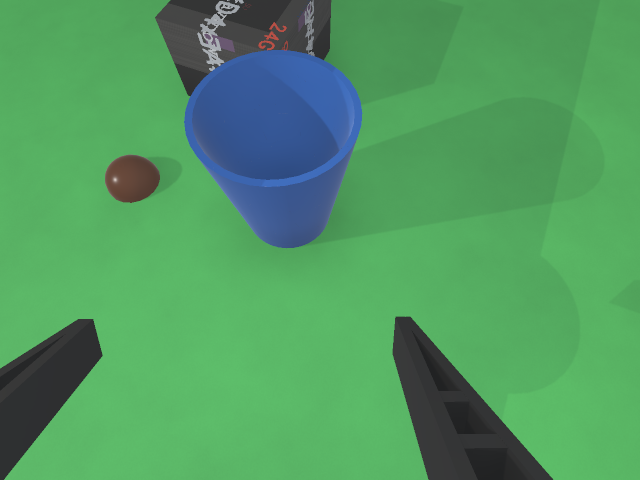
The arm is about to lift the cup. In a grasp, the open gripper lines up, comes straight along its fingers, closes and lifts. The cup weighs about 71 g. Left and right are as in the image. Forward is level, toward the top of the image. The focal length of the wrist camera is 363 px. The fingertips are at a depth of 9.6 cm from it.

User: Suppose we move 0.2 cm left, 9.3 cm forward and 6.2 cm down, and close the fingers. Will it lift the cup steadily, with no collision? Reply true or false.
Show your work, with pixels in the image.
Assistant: Open fingertips: [203, 175] and [352, 175]
Their height above the table: 6.3 cm
Way in: clear.
The fingers overlap it by 4.1 cm from their tips.
Width at the pads: 7.0 cm
Once gripped, the pads press on it about 20° from head-on.
Weight: about 71 g
Center of mass: [283, 173]
The pads can hold that.
Answer: true

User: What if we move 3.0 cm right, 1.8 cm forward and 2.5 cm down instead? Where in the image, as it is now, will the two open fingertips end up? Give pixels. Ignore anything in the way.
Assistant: [237, 296] and [461, 294]

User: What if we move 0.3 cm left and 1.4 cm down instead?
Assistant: [112, 345] and [374, 343]

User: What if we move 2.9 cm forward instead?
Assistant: [121, 237] and [385, 235]

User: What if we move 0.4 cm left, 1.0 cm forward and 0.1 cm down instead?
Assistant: [95, 299] and [377, 297]

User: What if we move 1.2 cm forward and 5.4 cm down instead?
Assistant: [177, 330] and [366, 328]

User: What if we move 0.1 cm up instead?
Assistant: [96, 337] and [394, 334]

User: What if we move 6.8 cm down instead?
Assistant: [184, 363] and [364, 362]
